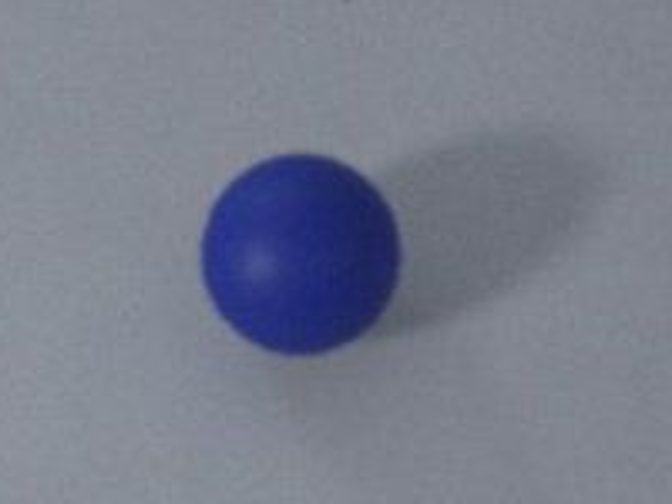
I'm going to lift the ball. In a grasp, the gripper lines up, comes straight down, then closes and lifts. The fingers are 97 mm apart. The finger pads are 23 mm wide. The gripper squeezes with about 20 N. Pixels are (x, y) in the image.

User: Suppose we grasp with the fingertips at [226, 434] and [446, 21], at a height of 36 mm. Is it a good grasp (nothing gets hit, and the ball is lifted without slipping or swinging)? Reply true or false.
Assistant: false
